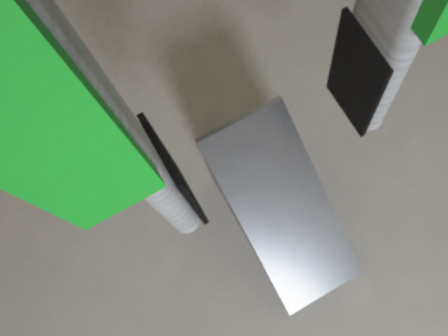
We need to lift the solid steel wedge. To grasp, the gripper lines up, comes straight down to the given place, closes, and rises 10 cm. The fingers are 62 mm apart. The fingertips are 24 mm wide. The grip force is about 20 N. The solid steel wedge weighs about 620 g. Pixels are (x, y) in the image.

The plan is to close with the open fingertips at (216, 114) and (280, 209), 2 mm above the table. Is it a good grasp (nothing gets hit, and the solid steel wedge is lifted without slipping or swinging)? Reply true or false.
false
